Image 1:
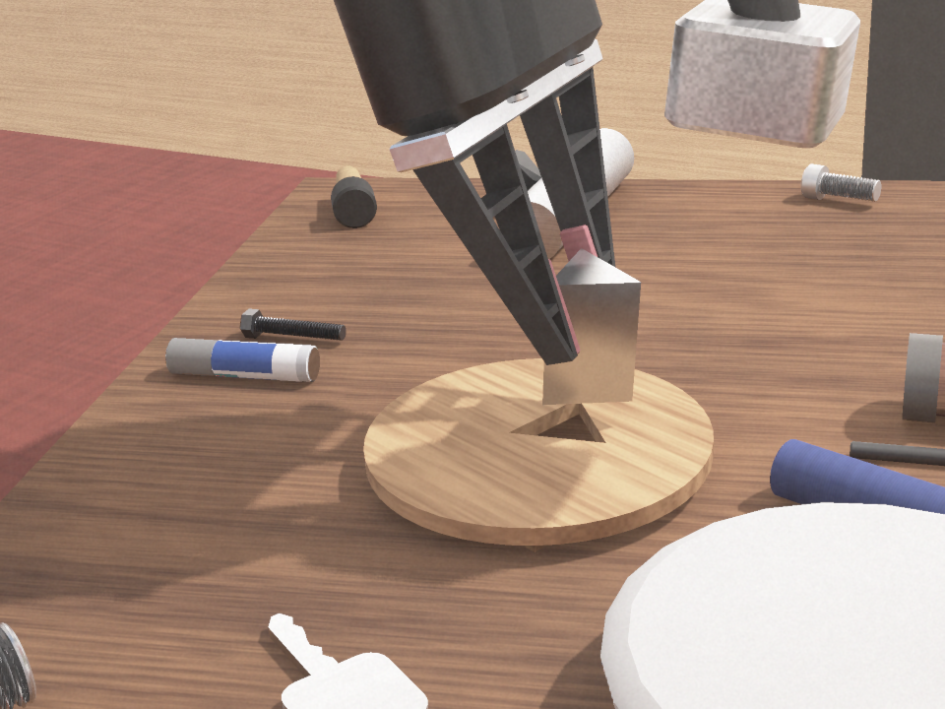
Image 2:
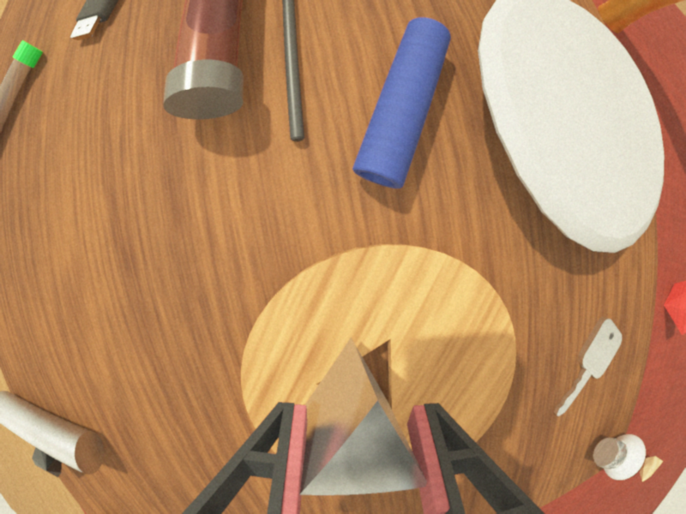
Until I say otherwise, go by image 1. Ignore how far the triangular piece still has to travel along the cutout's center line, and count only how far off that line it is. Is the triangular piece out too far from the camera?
Yes
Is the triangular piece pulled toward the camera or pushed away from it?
pushed
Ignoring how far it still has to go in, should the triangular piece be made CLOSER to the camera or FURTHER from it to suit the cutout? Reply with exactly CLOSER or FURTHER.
CLOSER
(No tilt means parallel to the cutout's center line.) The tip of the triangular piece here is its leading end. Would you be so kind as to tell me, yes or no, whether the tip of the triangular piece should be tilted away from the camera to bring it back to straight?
No
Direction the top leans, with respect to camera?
Toward the camera.
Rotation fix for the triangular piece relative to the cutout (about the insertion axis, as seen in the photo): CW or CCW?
CW
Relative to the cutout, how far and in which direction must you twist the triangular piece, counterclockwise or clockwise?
Twist it 23° clockwise.
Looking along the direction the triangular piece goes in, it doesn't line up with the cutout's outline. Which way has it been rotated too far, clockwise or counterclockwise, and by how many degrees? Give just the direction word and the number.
counterclockwise 23
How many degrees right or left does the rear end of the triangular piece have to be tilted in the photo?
4° left.
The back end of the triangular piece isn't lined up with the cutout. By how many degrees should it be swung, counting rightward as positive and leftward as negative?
-4°
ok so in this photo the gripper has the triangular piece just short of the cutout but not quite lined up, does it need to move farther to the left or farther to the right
farther to the left
